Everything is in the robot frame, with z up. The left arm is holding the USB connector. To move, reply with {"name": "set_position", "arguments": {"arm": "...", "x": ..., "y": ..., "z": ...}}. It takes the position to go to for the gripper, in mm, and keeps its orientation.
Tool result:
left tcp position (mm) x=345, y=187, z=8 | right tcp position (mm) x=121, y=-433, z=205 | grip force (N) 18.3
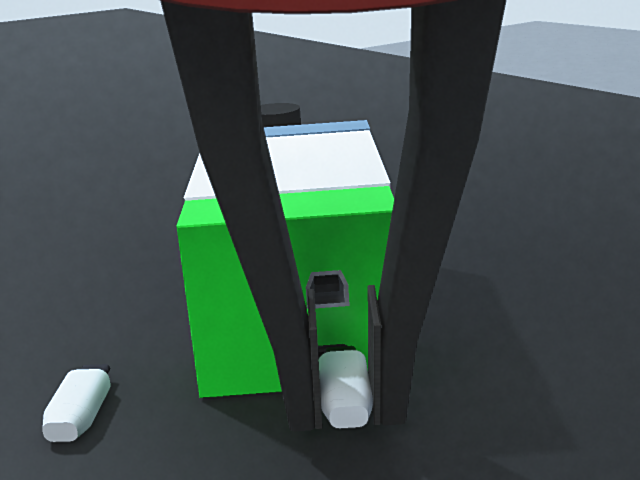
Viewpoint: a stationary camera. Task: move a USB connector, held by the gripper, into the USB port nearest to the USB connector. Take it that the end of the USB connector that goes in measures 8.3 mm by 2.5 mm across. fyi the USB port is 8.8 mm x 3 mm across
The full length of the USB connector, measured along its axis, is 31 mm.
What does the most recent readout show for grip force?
18.3 N

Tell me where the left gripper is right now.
x=345, y=187, z=8

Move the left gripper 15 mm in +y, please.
{"name": "set_position", "arguments": {"arm": "left", "x": 345, "y": 202, "z": 8}}
